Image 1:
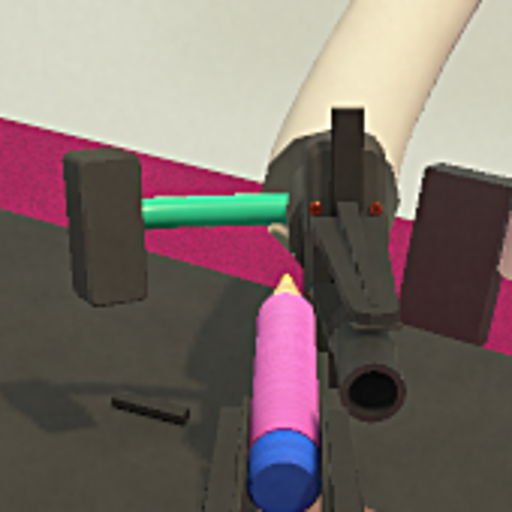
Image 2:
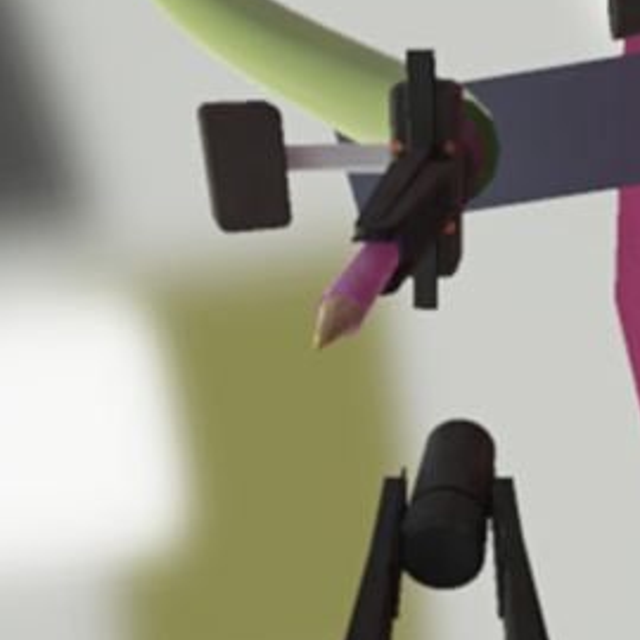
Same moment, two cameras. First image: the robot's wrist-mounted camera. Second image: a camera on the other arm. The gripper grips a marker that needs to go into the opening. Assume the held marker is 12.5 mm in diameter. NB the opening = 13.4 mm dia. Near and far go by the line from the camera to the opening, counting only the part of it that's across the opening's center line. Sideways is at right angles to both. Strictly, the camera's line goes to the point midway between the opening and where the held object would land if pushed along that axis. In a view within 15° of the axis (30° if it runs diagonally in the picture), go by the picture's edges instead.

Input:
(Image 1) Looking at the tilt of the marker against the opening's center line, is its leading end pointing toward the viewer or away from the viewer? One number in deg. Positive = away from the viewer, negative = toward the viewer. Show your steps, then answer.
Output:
If it were straight, the marker would be seen about 21° from end-on
It's seen about 22° from end-on
Its tail end leans 22 - 21 = 1° away from the viewer, so its leading end points toward the viewer
Answer: -1

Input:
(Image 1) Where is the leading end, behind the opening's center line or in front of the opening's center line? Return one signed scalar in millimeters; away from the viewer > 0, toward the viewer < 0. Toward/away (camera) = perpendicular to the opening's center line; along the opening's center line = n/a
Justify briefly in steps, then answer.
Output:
Image 1: leading end at (286, 277), opening at (372, 393)
Image 2: leading end at (316, 349), opening at (460, 451)
Let g be the gap along the axis, d the offset away from image 1's camera, and s the offset to the right in image 1
s ≈ -17.5 mm
In image 1 it looks -32.0 mm out along the axis: 0.47 g + 0.88 d + 0.06 s = -32.0
In image 2 it looks -38.4 mm across the axis (right is positive): 1.0 d + 0.02 s = -38.4
Solving: g = 5.4 mm, d = -38.0 mm
Answer: -38.0

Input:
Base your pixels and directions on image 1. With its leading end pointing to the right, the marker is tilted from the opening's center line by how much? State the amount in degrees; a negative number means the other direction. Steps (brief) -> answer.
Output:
Leading end at (286, 277)
50 mm back along its center line: (285, 369)
If it were straight, that would be at (291, 366)
The difference has a component of 6.6 px to the left
At about 4.98 px/mm, that's 6.6 / 4.98 = 1.3 mm
Its tail end leans asin(1.3 / 50) = 1° that way, so its leading end points to the right
Answer: 1
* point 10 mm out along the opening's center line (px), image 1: (376, 411)
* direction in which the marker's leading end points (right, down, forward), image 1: [-0.01, -0.47, 0.88]
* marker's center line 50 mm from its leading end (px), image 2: (359, 286)
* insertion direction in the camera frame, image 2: [-0.09, 0.49, -0.87]
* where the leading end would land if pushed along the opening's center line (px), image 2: (310, 357)
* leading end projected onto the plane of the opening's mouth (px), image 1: (286, 268)
